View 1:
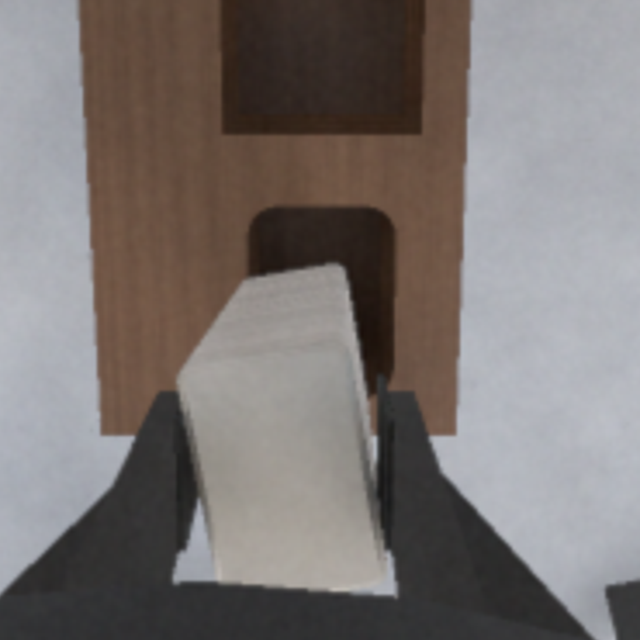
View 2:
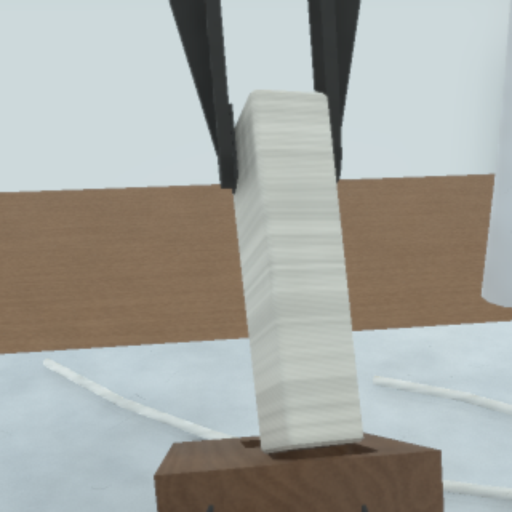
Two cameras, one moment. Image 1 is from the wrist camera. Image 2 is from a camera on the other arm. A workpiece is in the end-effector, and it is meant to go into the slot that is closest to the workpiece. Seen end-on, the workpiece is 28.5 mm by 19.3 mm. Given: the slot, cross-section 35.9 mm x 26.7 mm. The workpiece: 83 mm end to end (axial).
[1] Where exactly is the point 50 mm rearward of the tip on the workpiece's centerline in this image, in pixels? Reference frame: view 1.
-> [294, 410]
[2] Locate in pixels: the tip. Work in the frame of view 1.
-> [304, 347]
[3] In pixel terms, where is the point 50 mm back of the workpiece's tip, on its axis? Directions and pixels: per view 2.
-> [288, 251]
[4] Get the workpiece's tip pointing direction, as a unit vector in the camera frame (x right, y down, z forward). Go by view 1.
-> [0.02, -0.16, 0.99]
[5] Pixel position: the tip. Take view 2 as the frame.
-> [310, 448]
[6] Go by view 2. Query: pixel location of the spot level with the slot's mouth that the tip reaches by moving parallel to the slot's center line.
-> [310, 454]
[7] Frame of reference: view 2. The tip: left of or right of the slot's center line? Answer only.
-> left
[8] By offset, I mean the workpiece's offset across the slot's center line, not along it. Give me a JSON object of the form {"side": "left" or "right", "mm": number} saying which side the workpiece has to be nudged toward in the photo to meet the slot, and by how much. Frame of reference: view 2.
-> {"side": "right", "mm": 1.9}
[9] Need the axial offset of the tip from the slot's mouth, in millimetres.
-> 1.6 mm
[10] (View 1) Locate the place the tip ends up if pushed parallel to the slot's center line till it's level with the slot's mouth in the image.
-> [304, 345]
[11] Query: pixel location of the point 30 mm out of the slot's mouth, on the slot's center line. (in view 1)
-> [323, 350]
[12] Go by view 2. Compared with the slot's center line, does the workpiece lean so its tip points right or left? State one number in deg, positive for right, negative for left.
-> 2.1
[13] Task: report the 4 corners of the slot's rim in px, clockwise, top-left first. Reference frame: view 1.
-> [247, 206], [397, 206], [393, 397], [250, 397]
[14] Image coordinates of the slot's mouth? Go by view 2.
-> [318, 451]
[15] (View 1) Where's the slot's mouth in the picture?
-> [321, 304]
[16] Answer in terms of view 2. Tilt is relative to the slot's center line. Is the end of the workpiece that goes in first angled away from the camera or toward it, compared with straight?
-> toward
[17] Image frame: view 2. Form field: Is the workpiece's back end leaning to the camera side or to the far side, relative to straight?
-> The back end leans 5.8° to the far side.
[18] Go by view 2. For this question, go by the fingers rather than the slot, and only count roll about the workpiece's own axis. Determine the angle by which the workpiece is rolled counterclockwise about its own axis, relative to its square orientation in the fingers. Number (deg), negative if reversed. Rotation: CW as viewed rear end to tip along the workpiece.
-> 10.0
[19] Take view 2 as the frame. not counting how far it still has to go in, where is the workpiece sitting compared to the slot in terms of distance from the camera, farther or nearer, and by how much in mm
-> nearer, 8.1 mm
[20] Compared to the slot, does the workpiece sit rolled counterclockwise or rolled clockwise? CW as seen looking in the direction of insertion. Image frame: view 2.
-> counterclockwise
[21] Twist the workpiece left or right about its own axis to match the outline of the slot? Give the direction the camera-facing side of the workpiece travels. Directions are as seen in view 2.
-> left
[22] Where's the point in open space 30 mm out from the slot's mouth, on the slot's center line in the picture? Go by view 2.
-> [309, 336]
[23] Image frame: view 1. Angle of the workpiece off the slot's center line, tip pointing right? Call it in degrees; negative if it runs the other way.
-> 1.2
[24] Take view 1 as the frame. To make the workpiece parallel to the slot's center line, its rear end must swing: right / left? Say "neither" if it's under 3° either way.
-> neither
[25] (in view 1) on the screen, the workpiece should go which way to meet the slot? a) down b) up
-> b
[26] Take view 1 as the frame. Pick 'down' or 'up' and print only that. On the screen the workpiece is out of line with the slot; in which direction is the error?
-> down
